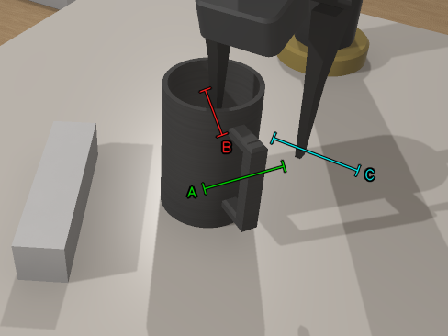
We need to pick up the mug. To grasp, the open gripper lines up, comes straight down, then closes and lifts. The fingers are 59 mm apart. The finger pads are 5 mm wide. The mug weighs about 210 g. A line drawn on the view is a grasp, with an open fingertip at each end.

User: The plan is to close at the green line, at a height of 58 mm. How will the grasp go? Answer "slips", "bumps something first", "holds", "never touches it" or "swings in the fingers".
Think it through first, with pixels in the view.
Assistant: Open fingertips: (204, 188) and (283, 166)
Way in: clear.
The fingers overlap it by 31 mm from their tips.
Width at the pads: 11 mm
Once gripped, the pads press on it head-on.
Weight: about 210 g
Center of mass: (213, 155), 43 mm horizontally from the middle of where it's gripped
The pads can hold that.
Answer: holds
